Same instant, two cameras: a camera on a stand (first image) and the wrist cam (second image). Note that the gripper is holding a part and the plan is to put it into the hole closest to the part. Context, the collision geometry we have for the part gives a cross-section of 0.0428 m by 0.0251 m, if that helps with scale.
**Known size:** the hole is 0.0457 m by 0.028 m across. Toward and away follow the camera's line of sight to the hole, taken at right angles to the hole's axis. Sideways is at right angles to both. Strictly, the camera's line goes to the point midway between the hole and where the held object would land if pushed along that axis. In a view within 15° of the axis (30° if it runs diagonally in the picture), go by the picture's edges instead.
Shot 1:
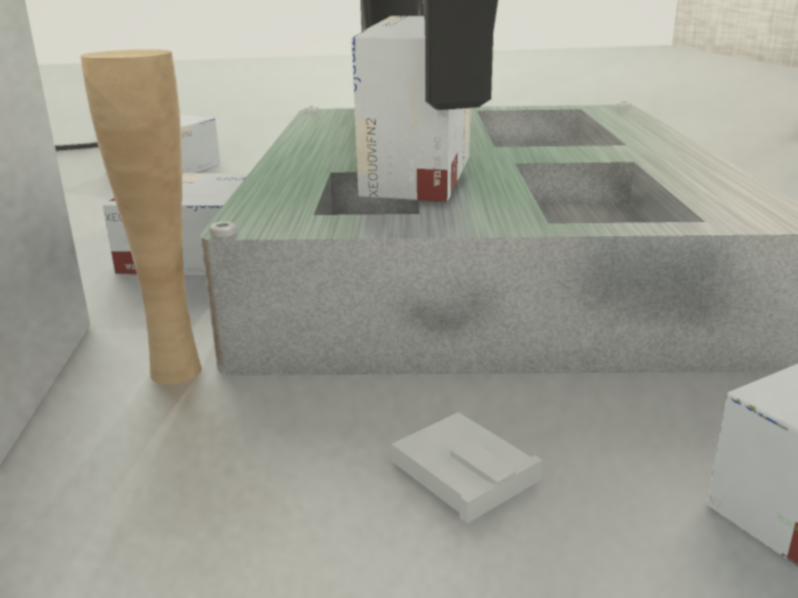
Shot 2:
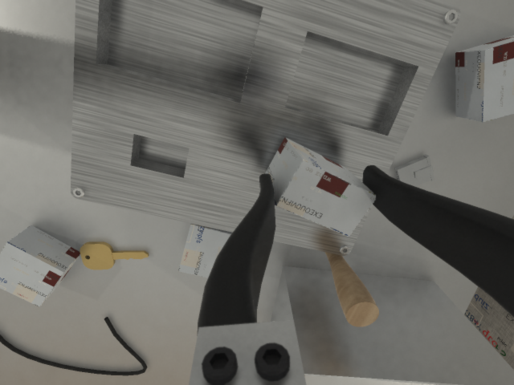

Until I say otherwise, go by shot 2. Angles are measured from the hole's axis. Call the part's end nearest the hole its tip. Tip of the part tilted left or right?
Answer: Left
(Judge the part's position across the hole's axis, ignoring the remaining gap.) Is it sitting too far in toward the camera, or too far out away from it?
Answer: Too far in toward the camera
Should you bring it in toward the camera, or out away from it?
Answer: Out away from it
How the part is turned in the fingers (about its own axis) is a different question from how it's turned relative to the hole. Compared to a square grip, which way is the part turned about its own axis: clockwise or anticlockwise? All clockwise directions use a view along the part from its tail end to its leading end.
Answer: clockwise
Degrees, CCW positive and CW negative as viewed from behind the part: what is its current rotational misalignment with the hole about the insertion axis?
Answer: -12.0°
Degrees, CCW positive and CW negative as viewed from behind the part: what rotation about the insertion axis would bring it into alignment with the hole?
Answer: 12.0°
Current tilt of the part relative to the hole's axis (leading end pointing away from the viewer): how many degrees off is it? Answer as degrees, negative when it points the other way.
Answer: -2.7
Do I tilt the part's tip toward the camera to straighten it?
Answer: No.
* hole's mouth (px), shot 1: [370, 191]
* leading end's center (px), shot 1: [417, 175]
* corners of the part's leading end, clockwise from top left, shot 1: [393, 153], [469, 157], [447, 202], [358, 197]
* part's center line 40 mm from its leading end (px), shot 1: [416, 36]
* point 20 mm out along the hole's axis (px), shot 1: [368, 121]
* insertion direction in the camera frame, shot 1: [0.02, 0.92, 0.40]
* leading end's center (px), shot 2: [304, 170]
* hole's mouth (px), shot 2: [311, 193]
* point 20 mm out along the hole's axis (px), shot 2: [318, 206]
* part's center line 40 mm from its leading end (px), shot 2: [325, 198]
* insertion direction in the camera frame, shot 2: [-0.03, -0.39, 0.92]
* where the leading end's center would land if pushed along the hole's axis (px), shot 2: [304, 169]
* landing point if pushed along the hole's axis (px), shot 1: [418, 182]
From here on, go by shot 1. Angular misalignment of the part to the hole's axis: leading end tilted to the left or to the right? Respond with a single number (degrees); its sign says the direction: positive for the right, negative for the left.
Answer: 0.3
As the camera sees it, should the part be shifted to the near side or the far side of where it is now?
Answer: the near side
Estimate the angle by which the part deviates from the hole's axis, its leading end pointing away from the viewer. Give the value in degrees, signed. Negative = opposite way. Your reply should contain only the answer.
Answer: 3.6
